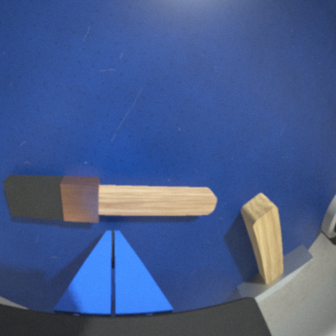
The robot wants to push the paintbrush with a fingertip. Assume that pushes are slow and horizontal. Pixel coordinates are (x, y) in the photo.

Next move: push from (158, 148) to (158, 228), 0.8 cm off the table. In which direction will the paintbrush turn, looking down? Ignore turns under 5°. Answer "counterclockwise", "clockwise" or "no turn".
clockwise

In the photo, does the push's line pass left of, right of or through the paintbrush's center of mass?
Right of it
